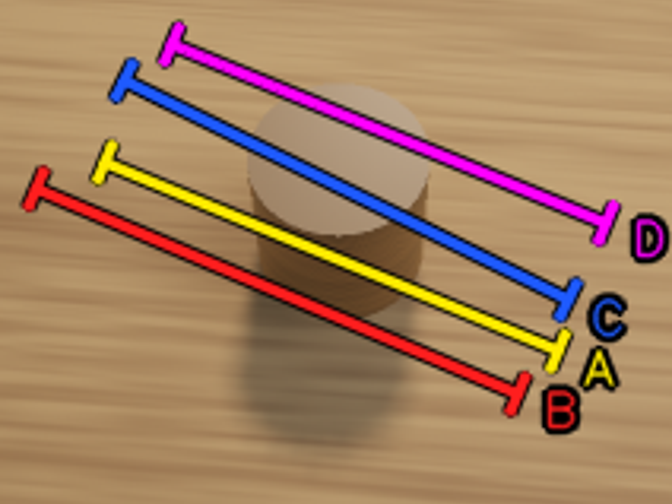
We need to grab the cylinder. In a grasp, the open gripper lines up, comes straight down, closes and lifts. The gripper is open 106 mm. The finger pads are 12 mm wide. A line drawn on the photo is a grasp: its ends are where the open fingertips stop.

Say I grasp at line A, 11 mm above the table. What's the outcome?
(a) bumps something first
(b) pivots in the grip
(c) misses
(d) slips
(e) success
e
